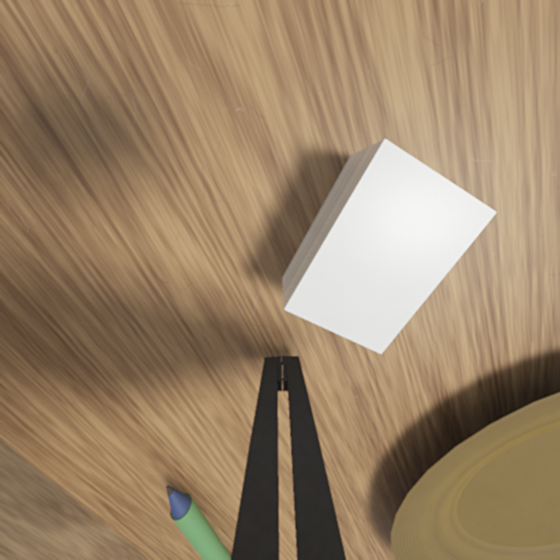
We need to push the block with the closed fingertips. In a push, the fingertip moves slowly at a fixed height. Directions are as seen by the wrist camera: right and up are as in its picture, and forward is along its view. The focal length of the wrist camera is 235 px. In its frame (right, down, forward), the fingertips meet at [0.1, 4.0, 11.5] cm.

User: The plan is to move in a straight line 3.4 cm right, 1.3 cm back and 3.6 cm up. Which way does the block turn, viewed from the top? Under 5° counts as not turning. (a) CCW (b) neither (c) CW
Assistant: a

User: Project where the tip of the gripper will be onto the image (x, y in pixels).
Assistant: [360, 287]

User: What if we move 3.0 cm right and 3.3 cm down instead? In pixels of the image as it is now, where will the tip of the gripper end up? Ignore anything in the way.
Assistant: [343, 427]
